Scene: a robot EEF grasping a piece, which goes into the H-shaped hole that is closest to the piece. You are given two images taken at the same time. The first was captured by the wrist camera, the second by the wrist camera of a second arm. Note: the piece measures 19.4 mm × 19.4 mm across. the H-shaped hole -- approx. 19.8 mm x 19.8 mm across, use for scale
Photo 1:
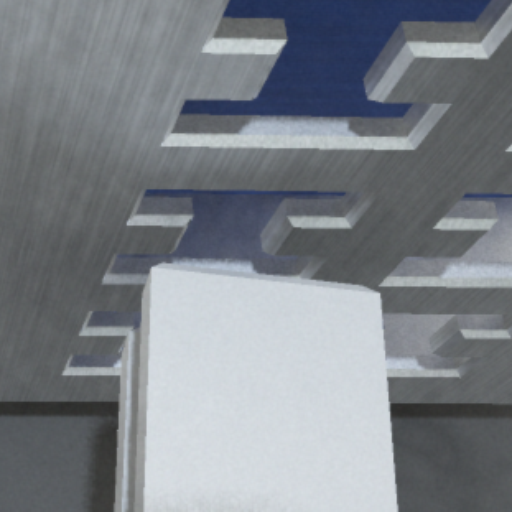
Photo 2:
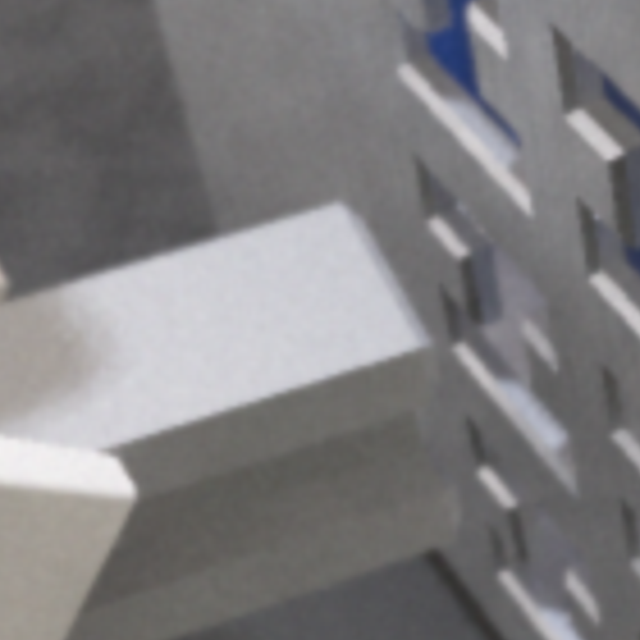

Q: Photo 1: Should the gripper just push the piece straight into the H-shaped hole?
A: No. Swing the piece's back end 7° right and 5° to the far side, pivoting on its leading end. Roll it 3° clockwise, as seen from its back end. Then push it straight in.
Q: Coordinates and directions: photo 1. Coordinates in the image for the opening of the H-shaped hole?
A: [230, 241]
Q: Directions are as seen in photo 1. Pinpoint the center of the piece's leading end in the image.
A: [240, 314]
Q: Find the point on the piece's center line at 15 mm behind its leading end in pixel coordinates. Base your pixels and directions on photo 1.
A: [242, 474]
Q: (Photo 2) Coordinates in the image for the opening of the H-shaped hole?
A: [495, 325]
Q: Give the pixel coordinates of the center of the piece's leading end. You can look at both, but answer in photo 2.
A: [411, 366]
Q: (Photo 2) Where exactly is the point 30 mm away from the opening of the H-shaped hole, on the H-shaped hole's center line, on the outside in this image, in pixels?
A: [136, 494]
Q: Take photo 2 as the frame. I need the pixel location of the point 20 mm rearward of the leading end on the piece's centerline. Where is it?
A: [155, 449]
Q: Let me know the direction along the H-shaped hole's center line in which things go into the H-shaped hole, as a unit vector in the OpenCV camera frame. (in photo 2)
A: [0.84, -0.40, 0.36]
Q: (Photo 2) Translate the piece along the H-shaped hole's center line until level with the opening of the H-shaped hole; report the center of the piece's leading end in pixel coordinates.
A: [495, 327]
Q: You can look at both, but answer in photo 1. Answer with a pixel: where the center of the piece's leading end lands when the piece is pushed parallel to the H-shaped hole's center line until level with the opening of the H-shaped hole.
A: [230, 241]
